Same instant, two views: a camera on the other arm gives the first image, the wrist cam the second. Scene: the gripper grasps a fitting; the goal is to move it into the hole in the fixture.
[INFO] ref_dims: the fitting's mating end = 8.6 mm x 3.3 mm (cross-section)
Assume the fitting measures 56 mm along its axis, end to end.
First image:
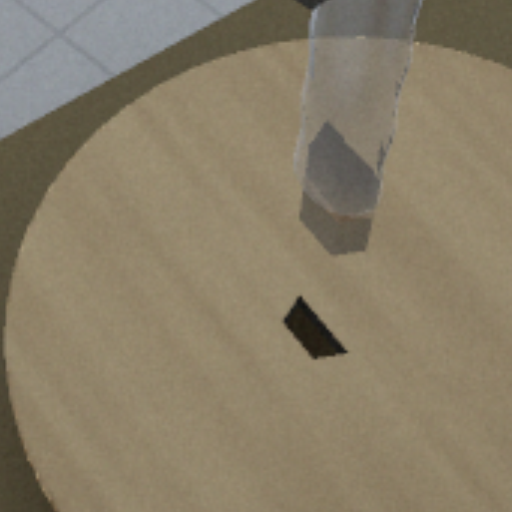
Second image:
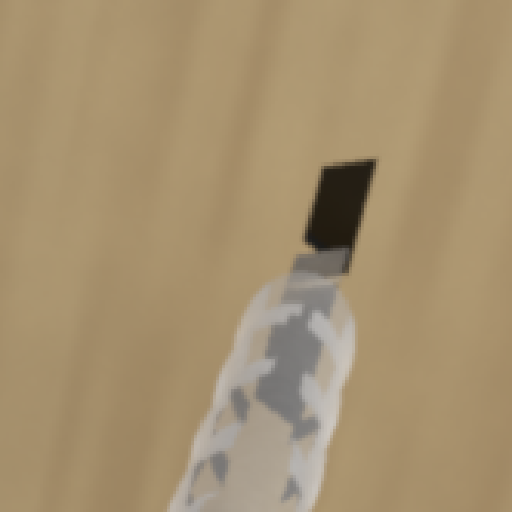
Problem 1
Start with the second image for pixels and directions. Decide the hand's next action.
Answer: It's lined up and straight, so guide it straight in.
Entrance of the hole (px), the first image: (310, 332)
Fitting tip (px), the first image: (327, 230)
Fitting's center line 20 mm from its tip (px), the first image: (347, 114)
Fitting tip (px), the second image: (310, 298)
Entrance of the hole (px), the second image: (337, 210)
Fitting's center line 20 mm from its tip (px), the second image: (277, 400)
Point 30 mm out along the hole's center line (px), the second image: (295, 340)
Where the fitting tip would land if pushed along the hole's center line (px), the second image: (339, 209)
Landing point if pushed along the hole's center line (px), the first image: (310, 330)
